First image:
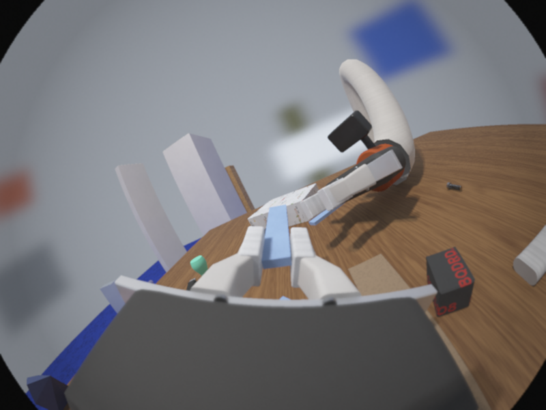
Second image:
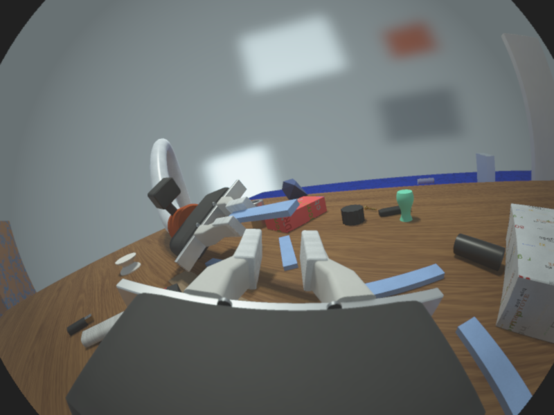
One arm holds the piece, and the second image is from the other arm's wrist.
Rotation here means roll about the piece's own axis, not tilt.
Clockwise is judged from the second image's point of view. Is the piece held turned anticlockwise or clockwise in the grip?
clockwise
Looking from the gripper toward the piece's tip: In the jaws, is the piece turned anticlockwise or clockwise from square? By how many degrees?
12° anticlockwise
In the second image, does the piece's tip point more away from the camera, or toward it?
toward
